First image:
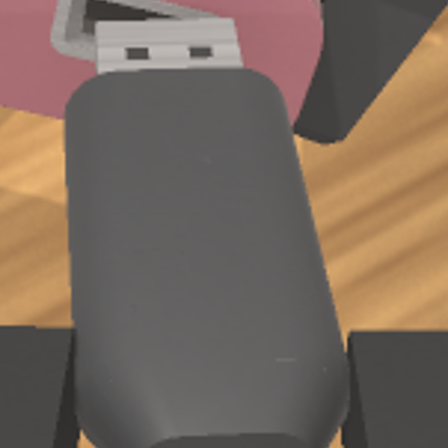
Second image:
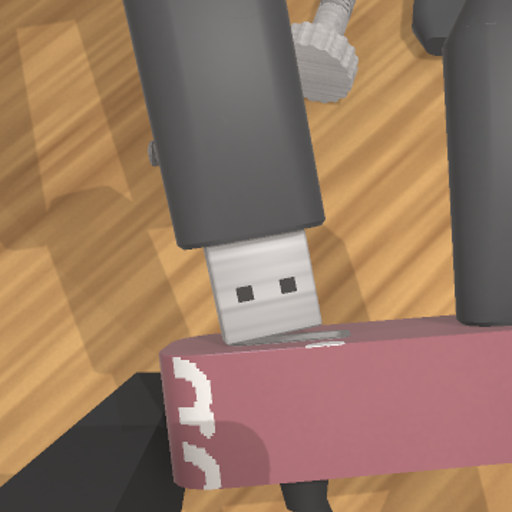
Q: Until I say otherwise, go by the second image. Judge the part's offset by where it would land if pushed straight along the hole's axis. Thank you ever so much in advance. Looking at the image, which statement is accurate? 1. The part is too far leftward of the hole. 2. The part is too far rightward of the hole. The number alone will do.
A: 1
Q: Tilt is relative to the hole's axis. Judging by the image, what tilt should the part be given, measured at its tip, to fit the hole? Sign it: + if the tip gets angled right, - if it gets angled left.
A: -5.9°
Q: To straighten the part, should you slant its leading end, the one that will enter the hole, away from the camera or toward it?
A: toward
